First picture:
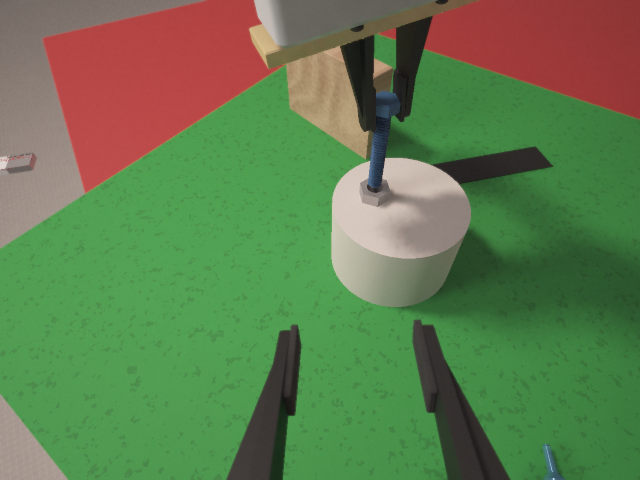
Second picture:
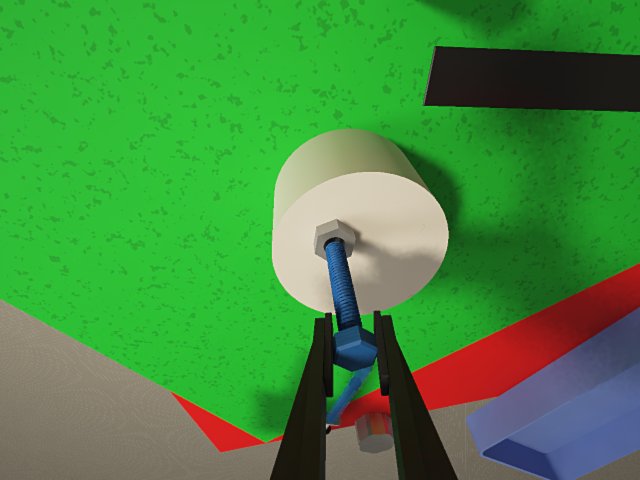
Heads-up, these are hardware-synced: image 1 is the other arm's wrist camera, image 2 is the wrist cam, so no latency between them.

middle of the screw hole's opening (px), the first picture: (375, 186)
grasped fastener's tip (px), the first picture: (374, 183)
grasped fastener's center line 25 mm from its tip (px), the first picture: (379, 147)
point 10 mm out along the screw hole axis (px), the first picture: (376, 173)
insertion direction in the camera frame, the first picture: [0.01, 0.61, 0.79]
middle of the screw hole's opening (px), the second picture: (334, 246)
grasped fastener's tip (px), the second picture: (334, 249)
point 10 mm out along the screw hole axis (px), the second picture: (337, 261)
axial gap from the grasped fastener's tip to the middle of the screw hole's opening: 2.6 mm
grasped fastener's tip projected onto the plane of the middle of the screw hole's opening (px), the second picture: (334, 245)
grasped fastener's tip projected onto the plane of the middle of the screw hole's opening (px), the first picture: (374, 186)
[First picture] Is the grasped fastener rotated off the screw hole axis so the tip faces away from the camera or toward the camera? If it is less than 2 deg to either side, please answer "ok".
ok
